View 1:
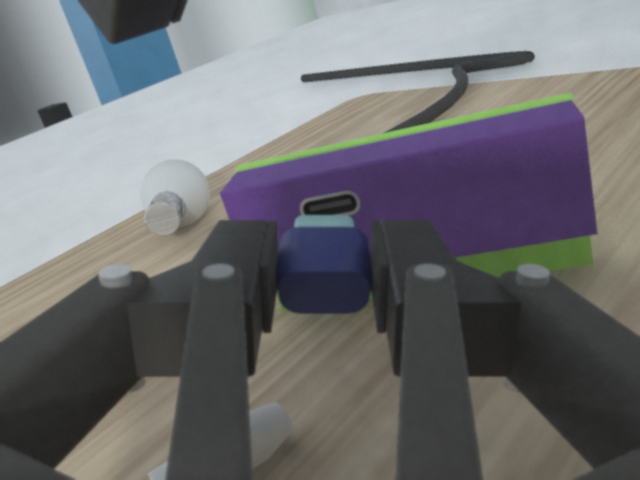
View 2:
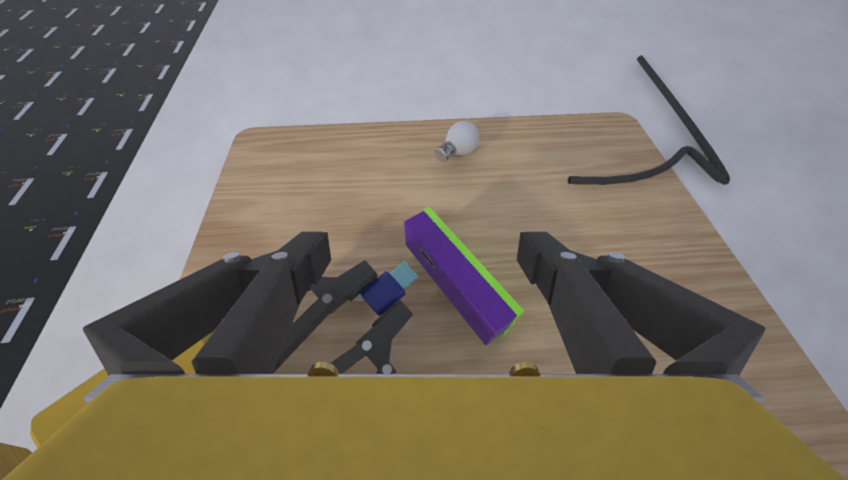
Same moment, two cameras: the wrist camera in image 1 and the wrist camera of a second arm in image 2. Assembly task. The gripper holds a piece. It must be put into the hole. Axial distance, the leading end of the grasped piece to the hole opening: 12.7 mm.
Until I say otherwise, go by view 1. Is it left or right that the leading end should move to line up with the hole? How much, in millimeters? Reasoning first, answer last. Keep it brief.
Leading end at (324, 223), hole at (329, 206)
Gap along the axis ≈ 12.7 mm
Pushed straight in, it lands at (332, 201)
Its miss has a component of 1.1 px right
Scale that way ≈ 4.26 px/mm
Offset = 1.1 / 4.26 = 0.3 mm
Answer: 0.3 mm left
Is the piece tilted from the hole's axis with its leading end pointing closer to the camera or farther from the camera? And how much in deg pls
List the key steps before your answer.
Leading end at (324, 223)
30 mm back along its center line: (324, 290)
If it were straight, that would be at (297, 293)
The difference has a component of 12.1 px closer to the camera
At about 4.86 px/mm, that's 12.1 / 4.86 = 2.5 mm
Its tail end leans asin(2.5 / 30) = 5° that way, so its leading end points farther from the camera
Answer: 5 deg farther
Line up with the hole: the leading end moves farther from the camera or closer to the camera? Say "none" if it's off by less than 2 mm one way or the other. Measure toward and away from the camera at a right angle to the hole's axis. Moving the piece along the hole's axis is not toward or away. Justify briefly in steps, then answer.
View 1: leading end at (324, 223), hole at (329, 206)
View 2: leading end at (410, 269), hole at (427, 258)
Let g be the gap along the axis, d the offset away from view 1's camera, and s the offset to the right in view 1
s ≈ 0.3 mm
In view 1 it looks 4.0 mm out along the axis: 0.41 g + 0.91 d = 4.0
In view 2 it looks 11.8 mm out along the axis: 0.95 g + 0.29 d + 0.06 s = 11.8
Solving: g = 12.8 mm, d = -1.4 mm
Answer: none
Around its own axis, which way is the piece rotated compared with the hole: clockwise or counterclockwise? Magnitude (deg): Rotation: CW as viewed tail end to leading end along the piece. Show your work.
Across its leading end, its midline runs from (294, 223) to (353, 223)
Matched to the hole, that would run from (296, 231) to (352, 216)
So it's rolled about 15° clockwise
Answer: 15 deg clockwise
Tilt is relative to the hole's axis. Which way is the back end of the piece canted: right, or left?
It's canted right.
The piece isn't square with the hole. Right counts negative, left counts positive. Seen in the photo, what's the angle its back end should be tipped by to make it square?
8°
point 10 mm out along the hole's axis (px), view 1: (322, 223)
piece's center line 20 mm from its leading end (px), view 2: (384, 291)
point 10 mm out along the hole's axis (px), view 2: (413, 266)
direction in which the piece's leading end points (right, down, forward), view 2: [0.71, -0.59, 0.37]
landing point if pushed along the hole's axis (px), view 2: (428, 258)
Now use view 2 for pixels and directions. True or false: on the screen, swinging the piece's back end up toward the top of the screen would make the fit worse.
False
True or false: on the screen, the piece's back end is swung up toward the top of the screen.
False
